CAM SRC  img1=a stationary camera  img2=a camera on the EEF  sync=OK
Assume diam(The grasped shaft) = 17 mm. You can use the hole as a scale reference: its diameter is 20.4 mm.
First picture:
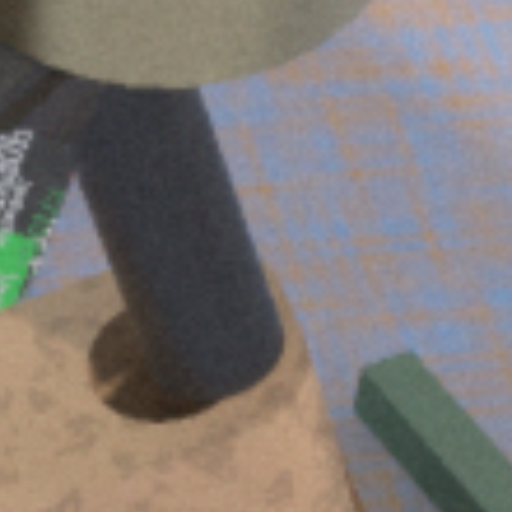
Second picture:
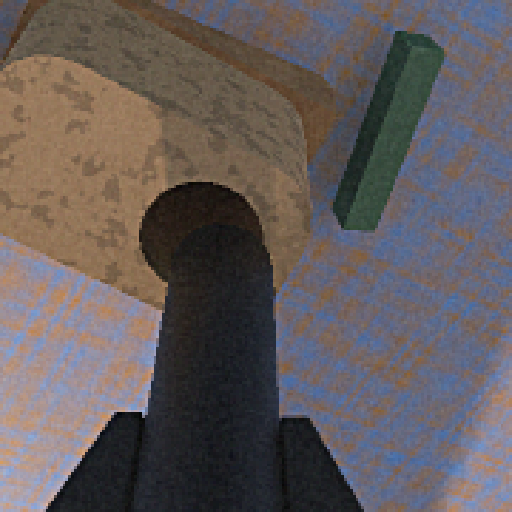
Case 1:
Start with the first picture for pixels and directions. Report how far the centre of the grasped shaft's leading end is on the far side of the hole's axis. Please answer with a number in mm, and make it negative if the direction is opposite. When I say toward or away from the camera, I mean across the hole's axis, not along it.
-2.4
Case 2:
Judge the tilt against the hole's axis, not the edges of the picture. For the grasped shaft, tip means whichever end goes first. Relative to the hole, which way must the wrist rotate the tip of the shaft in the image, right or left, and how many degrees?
Left, 2.2 degrees
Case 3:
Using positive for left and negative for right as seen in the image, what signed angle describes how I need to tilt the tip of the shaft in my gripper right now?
2.2°
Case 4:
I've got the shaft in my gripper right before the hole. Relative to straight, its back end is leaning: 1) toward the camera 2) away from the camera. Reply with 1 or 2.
2
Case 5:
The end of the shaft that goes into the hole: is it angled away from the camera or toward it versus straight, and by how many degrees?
Toward the camera, 3.9°
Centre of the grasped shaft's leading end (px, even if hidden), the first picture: (218,354)
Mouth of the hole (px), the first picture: (169,357)
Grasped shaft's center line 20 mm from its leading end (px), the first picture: (177,242)
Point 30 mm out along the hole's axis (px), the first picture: (119,197)
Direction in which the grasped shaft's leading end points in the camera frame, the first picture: [0.35, 0.71, 0.62]
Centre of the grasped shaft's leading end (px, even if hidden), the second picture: (221,269)
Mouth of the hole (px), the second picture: (201,238)
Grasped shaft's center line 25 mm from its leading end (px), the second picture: (217,335)
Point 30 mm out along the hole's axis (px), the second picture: (191,331)
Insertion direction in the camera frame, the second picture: [0.01, -0.52, 0.85]
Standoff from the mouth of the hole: 0.7 mm
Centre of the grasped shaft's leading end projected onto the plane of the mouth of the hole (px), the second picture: (222,267)
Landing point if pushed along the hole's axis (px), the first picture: (219,358)
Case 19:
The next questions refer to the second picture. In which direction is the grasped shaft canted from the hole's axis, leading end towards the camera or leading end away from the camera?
Away
